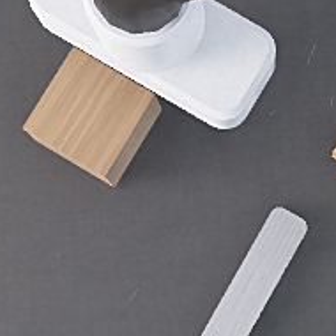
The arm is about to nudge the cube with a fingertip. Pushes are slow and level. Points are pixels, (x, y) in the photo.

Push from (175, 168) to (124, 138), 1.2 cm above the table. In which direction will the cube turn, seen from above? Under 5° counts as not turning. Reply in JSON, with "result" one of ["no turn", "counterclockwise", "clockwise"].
{"result": "no turn"}
